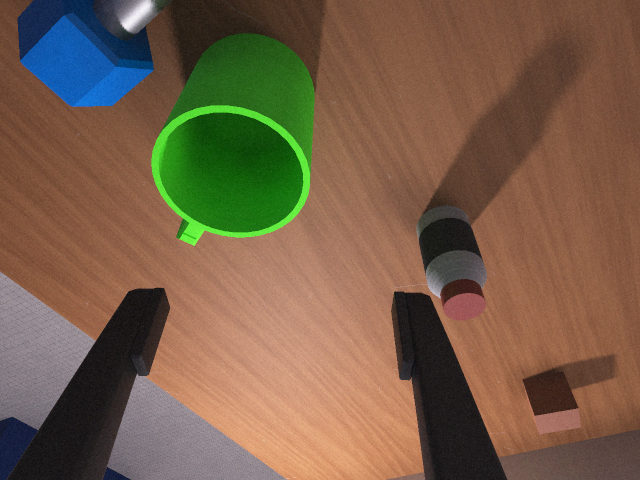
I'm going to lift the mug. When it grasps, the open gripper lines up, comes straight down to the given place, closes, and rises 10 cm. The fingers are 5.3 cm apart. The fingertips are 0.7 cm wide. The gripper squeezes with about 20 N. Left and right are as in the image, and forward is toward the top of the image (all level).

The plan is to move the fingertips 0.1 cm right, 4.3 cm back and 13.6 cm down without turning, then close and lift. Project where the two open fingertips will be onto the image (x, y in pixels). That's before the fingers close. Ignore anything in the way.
(254, 150) and (358, 152)

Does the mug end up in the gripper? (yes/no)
yes

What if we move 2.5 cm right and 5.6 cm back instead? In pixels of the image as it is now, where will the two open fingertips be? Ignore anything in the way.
(285, 417) and (454, 420)

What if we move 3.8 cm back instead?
(195, 384) and (379, 387)

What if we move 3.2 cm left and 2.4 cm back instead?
(68, 355) and (264, 358)

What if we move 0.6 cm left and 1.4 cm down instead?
(159, 255) and (364, 258)

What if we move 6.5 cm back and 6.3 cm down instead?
(237, 288) and (362, 290)

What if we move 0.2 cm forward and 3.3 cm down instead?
(195, 203) and (381, 205)

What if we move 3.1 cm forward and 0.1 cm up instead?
(132, 194) and (409, 198)

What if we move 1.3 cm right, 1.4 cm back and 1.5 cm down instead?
(240, 290) and (430, 293)
